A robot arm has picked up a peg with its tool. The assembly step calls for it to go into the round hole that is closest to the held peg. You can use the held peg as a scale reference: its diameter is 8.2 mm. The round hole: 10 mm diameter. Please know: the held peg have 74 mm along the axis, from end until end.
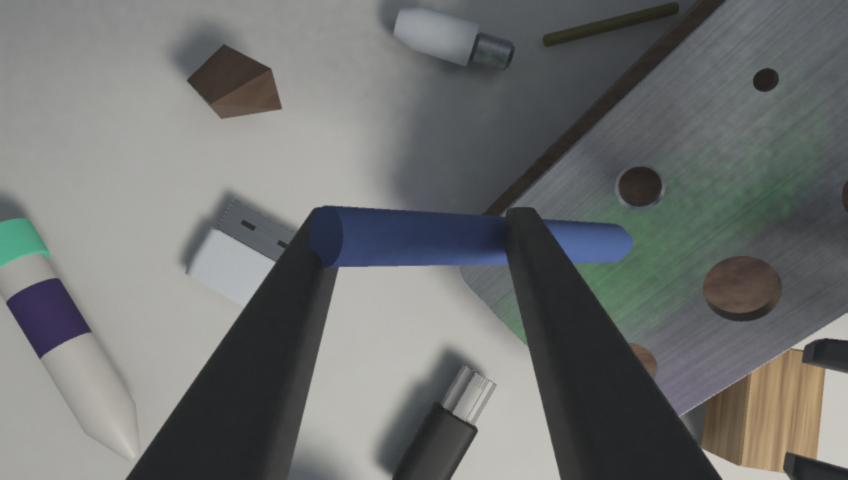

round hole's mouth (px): (639, 187)
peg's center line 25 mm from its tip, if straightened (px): (618, 287)

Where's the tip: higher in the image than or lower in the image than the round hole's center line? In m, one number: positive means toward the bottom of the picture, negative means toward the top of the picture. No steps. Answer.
0.007

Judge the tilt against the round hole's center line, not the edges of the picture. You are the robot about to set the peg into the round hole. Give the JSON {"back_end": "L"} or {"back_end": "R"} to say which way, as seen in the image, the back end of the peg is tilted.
{"back_end": "L"}

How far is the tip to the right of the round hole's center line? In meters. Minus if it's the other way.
-0.002

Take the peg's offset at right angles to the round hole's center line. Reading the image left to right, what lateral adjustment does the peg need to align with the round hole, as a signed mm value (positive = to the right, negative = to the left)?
+2 mm

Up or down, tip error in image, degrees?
Down 13°
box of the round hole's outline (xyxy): [618, 167, 661, 207]

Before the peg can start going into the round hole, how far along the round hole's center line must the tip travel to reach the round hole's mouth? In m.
Unclear when looking along the axis: roughly 0.017 to 0.033 m. A side view would help.
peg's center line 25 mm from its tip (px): (552, 241)
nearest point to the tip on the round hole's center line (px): (637, 213)
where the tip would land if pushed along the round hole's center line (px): (627, 213)
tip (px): (623, 243)
